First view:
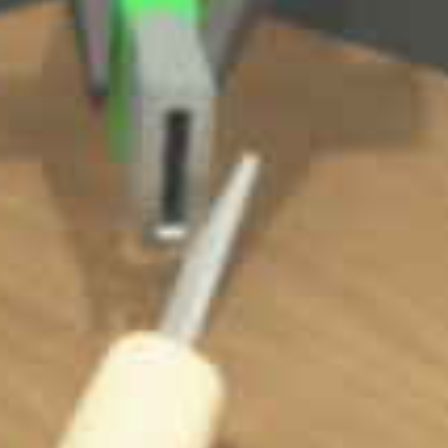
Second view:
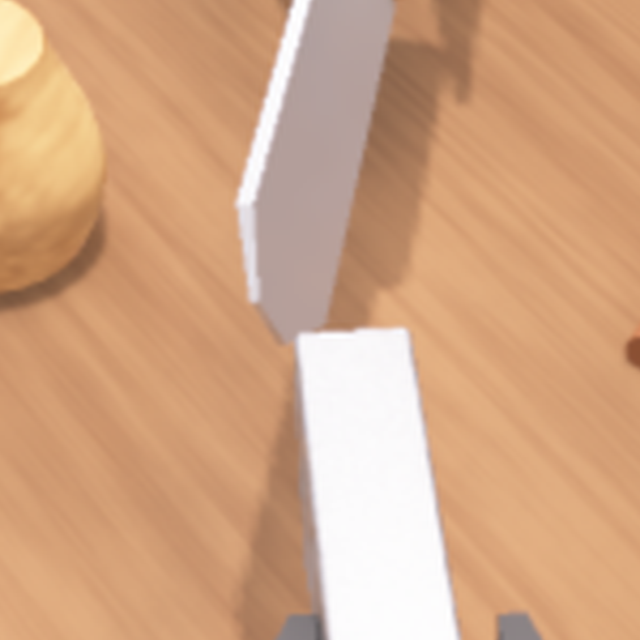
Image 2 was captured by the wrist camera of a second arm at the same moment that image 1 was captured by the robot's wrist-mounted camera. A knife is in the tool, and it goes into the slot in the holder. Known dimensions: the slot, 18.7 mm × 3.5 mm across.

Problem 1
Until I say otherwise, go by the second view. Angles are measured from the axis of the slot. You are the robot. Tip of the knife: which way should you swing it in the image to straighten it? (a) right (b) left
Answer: a
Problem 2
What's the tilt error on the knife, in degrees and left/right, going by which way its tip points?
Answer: 14° left
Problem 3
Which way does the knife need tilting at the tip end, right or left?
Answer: Right
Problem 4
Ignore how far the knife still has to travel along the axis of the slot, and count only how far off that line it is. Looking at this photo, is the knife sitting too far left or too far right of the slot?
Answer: It's sitting too far left.
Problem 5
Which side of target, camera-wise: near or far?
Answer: Near.
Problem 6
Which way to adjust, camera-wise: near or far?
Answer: Far.
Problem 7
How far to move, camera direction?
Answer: 3 mm away from the camera.
